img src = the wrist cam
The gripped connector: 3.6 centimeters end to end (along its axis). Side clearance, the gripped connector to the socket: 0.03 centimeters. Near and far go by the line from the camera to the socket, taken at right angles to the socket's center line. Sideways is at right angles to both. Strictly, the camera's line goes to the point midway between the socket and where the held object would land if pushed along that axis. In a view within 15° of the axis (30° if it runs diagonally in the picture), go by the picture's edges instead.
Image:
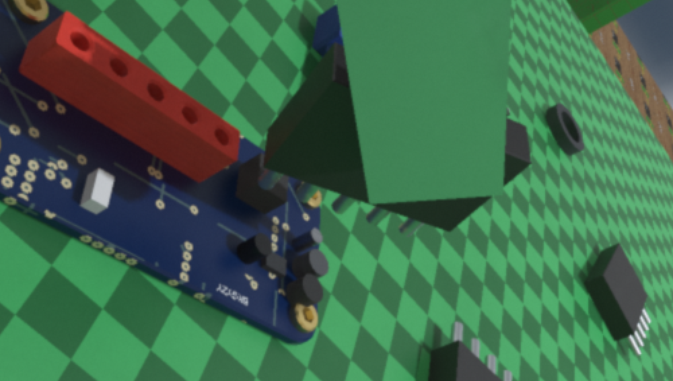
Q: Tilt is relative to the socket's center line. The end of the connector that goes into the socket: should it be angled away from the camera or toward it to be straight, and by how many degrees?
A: Toward the camera, 14°
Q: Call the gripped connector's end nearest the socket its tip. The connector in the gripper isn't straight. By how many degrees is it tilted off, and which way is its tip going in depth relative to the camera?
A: 14°, tip away from the camera
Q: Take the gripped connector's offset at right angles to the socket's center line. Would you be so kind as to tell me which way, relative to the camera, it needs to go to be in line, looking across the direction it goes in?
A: Toward the camera
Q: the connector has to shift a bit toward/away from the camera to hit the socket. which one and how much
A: toward, 17.7 mm
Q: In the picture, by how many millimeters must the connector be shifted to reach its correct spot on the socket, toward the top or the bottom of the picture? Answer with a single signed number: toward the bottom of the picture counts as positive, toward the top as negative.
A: -36.7 mm
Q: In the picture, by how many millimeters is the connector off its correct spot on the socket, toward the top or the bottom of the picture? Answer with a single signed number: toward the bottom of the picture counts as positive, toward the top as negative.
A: +36.7 mm
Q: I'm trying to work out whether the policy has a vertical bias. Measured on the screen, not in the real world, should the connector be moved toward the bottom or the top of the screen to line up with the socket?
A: Top
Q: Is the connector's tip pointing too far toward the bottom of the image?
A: Yes
